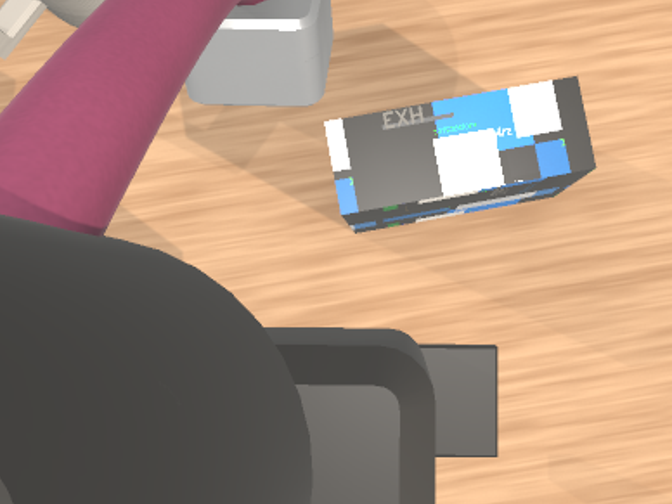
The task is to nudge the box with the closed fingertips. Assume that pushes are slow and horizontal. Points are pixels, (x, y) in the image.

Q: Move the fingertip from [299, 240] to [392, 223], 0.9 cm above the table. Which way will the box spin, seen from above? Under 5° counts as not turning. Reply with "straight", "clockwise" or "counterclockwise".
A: counterclockwise
